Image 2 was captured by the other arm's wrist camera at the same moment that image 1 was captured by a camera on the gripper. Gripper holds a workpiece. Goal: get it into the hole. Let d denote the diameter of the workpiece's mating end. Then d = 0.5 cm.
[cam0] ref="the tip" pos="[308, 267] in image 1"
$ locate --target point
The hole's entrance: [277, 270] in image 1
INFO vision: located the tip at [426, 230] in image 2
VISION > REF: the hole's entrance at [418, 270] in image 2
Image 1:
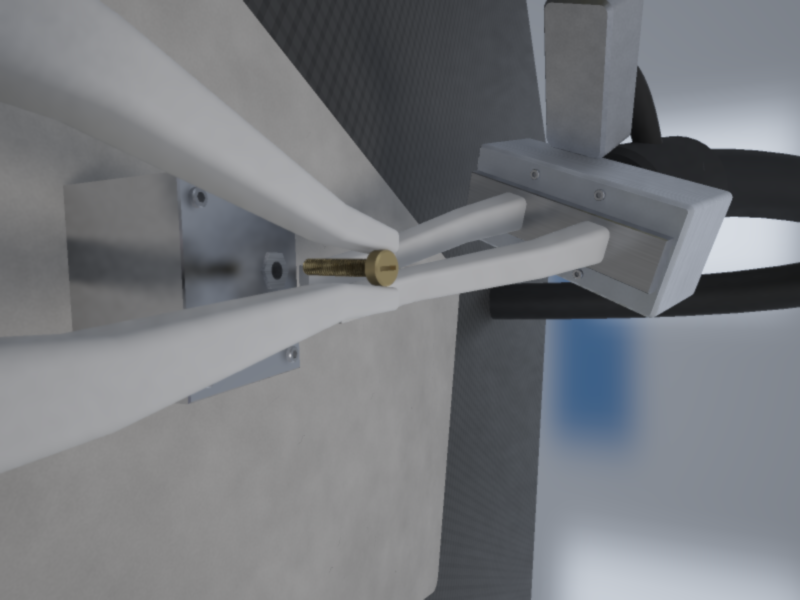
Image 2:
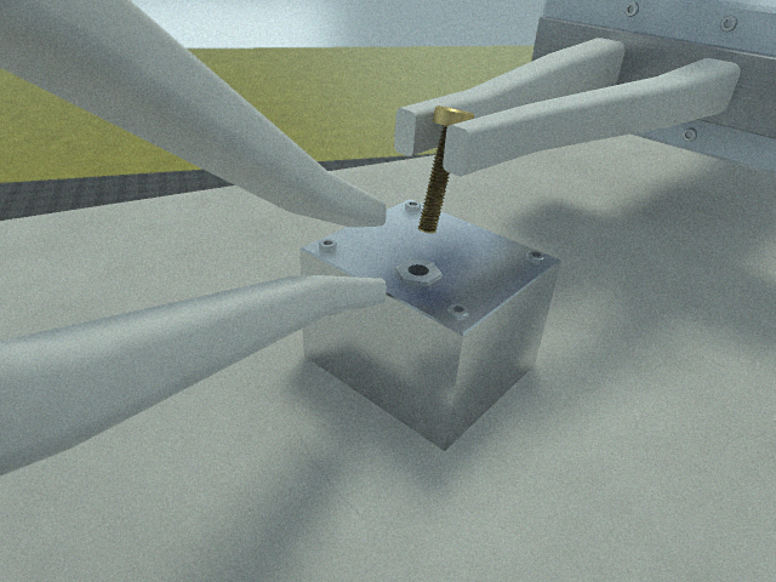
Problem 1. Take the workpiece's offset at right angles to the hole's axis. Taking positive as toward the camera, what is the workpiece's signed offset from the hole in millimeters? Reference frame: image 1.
+0.8 mm
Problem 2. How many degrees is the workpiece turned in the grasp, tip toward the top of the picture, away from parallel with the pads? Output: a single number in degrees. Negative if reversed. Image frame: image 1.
3
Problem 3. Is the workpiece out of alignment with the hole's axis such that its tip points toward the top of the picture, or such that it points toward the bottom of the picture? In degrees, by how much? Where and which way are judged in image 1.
up, 2 degrees
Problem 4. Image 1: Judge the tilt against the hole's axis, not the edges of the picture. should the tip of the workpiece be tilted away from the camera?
no
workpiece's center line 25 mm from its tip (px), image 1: [374, 268]
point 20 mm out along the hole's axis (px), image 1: [335, 268]
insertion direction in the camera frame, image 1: [-0.93, 0.00, 0.37]
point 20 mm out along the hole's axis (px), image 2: [425, 199]
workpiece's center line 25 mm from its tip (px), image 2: [450, 129]
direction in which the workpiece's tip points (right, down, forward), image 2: [-0.20, 0.92, 0.33]
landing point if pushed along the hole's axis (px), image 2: [422, 270]
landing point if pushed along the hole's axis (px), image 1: [275, 268]
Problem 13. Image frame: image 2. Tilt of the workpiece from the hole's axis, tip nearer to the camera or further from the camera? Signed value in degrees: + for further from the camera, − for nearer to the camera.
-14
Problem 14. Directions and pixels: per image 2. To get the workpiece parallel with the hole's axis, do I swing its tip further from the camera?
yes
